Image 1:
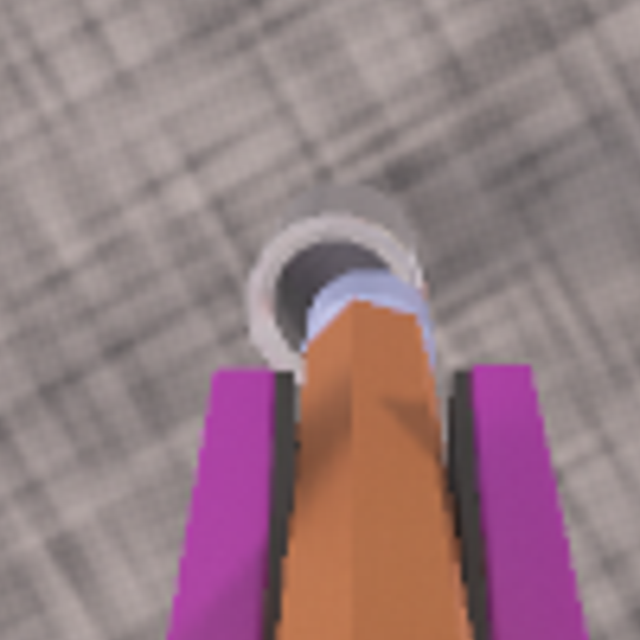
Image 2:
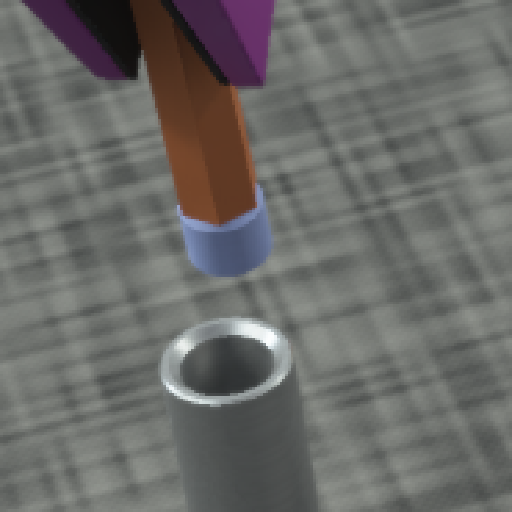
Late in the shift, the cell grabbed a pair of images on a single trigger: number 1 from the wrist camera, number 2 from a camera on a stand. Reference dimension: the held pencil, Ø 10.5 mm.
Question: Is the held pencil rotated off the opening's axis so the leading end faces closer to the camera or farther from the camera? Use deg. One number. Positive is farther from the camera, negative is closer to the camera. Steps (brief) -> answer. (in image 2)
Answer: Leading end at (232, 252)
30 mm back along its center line: (189, 68)
If it were straight, that would be at (195, 49)
The difference has a component of 16.4 px closer to the camera
At about 4.91 px/mm, that's 16.4 / 4.91 = 3.3 mm
Its rear end leans asin(3.3 / 30) = 6° that way, so its leading end points farther from the camera
So: 6
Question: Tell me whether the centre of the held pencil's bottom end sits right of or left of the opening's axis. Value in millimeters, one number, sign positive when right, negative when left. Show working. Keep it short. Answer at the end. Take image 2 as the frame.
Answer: Leading end at (232, 252), opening at (225, 358)
Gap along the axis ≈ 16.8 mm
Pushed straight in, it lands at (250, 357)
Its miss has a component of 24.5 px right
Scale that way ≈ 7.92 px/mm
Offset = 24.5 / 7.92 = 3.1 mm
So: 3.1
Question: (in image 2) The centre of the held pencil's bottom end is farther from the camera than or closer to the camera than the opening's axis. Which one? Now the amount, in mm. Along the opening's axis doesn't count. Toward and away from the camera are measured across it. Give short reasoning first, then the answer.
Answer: Leading end at (232, 252), opening at (225, 358)
Gap along the axis ≈ 16.8 mm
Pushed straight in, it lands at (250, 357)
Its miss has a component of 3.4 px closer to the camera
Scale that way ≈ 4.99 px/mm
Offset = 3.4 / 4.99 = 0.7 mm
So: 0.7 mm closer
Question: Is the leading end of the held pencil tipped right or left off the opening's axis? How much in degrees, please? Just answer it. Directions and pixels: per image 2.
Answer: 2° right
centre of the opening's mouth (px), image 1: (335, 305)
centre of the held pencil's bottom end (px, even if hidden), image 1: (369, 327)
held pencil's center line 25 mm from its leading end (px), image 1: (372, 422)
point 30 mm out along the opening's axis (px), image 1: (329, 360)
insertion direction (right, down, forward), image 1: [-0.01, -0.08, 1.00]
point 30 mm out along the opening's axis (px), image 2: (190, 166)
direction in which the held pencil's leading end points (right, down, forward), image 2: [0.07, 0.60, 0.79]
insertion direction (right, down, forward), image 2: [0.05, 0.69, 0.72]
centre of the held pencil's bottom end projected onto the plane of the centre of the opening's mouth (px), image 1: (369, 300)
